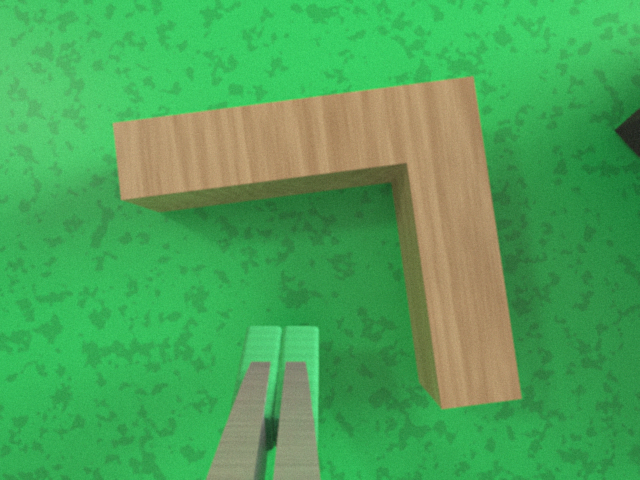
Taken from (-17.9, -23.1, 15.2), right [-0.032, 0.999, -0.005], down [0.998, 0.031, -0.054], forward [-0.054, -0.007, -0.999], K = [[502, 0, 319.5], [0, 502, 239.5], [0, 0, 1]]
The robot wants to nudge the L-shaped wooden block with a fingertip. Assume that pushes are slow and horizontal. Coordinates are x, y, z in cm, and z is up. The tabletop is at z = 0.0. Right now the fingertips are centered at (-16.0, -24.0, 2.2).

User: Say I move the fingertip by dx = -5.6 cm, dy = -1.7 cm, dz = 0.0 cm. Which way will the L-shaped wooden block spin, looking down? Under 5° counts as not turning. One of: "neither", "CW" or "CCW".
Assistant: CW
